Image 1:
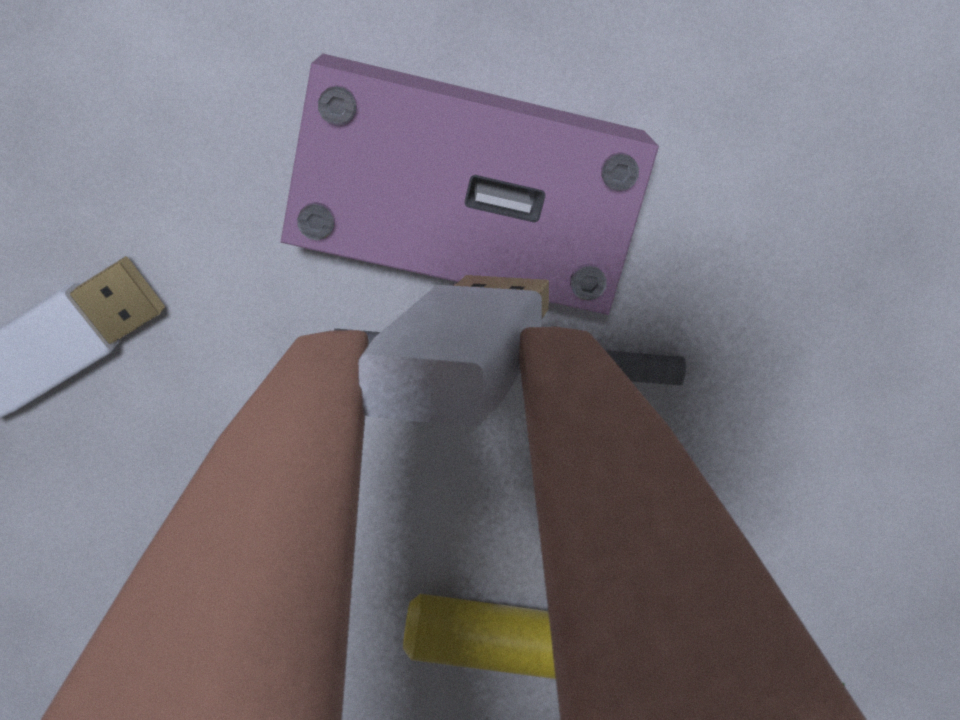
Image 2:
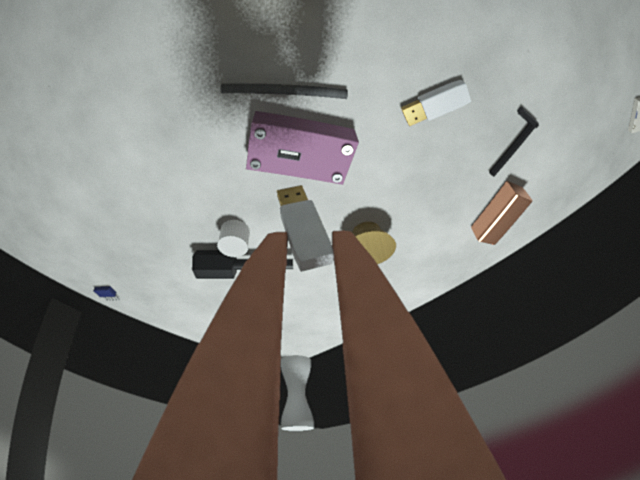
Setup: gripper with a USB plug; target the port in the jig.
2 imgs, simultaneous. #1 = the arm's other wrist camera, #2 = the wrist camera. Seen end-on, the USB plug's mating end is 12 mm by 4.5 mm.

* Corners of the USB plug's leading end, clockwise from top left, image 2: x=276, y=189, x=302, y=184, x=302, y=191, x=277, y=196
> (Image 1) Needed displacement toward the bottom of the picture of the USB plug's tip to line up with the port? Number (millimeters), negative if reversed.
-4
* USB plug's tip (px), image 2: x=289, y=190
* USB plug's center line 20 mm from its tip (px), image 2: x=301, y=221
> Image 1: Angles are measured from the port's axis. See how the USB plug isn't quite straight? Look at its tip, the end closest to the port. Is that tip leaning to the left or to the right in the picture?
Right
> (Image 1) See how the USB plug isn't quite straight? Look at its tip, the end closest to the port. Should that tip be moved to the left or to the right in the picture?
Left
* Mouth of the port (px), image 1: x=504, y=198
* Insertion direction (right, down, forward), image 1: [-0.02, -0.37, 0.93]
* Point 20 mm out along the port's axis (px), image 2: x=288, y=175
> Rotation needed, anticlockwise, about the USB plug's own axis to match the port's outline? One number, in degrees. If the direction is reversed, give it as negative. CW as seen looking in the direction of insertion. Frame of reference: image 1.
-14
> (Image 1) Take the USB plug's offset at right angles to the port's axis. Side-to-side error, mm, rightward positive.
-1 mm
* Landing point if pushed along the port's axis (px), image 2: x=290, y=148
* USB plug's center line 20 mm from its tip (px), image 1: x=471, y=332
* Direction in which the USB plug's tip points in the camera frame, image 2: [-0.31, -0.75, 0.59]
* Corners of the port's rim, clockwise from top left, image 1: x=472, y=176, x=544, y=192, x=536, y=220, x=465, y=204
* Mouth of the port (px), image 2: x=289, y=155
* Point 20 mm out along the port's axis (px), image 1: x=509, y=228
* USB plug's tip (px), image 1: x=506, y=292
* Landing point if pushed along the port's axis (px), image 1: x=497, y=223
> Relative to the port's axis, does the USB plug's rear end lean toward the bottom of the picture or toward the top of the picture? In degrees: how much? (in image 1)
4 degrees up
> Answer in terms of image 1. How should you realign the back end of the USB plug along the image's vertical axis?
Tilt it down
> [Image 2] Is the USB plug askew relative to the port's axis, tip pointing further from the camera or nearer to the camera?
Nearer
